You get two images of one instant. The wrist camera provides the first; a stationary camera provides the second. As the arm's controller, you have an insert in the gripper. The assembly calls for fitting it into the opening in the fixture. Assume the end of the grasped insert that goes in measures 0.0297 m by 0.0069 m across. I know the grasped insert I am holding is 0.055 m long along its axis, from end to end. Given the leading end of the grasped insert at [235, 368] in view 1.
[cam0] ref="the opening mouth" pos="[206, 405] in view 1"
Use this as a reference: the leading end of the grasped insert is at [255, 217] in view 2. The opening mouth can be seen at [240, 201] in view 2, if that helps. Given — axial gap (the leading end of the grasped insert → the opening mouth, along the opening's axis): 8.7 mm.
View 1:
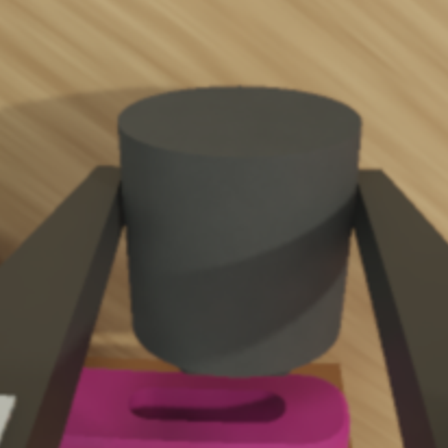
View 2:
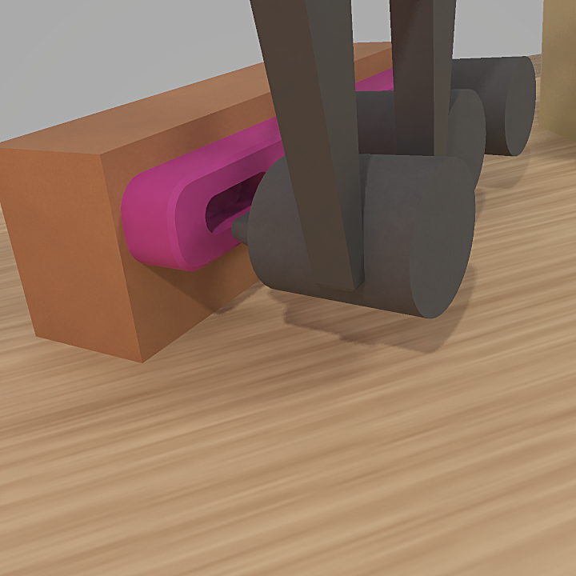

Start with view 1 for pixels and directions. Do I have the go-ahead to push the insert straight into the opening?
Not yet. Move the insert 6 mm left and 2 mm towards the camera. Then guide it straight in.
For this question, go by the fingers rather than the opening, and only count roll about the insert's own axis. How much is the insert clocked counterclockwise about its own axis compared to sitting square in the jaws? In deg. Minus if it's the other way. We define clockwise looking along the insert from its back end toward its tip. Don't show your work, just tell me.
0
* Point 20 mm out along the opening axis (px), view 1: [207, 328]
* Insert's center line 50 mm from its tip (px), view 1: [239, 144]
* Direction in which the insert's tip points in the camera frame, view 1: [0.03, 0.94, 0.35]
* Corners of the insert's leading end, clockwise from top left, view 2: [230, 221], [276, 195], [278, 213], [233, 241]
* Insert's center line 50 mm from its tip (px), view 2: [424, 235]
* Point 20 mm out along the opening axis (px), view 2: [300, 207]
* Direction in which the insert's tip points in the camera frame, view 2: [-0.85, -0.14, 0.51]
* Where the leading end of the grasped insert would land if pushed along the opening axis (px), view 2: [230, 214]
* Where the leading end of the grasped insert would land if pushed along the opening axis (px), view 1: [234, 400]
